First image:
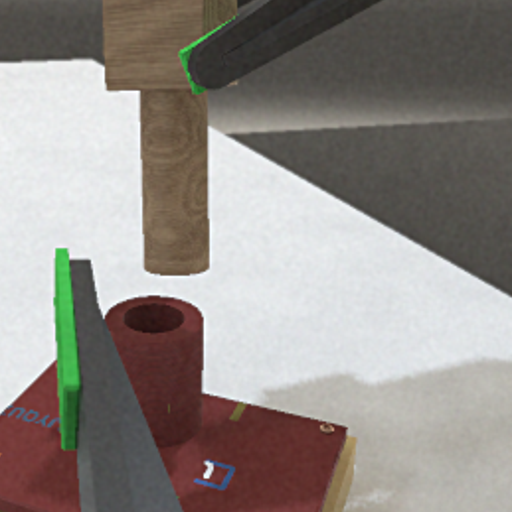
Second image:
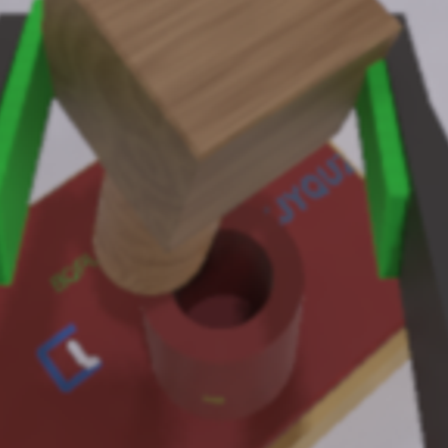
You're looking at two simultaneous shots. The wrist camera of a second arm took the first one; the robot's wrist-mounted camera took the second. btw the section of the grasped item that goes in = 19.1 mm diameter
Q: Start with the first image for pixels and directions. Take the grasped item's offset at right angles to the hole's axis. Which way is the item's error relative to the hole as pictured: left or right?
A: Right
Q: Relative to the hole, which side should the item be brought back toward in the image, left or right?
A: Left
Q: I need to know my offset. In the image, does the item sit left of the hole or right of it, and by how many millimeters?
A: Right of it, 7 mm
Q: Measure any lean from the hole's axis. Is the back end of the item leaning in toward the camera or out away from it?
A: away
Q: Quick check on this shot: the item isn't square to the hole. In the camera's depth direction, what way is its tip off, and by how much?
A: Toward the camera, 11°
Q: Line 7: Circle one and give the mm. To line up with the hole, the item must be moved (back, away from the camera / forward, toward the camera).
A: Back, away from the camera, 10 mm
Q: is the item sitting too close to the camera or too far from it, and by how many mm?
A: too close to the camera, 10 mm
